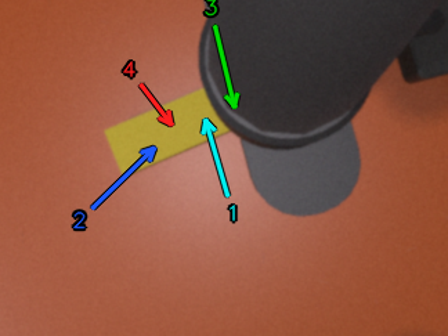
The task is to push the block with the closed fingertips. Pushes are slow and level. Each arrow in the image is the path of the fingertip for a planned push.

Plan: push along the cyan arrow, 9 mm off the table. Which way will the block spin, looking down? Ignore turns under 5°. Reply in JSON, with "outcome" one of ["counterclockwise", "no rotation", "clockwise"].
{"outcome": "counterclockwise"}
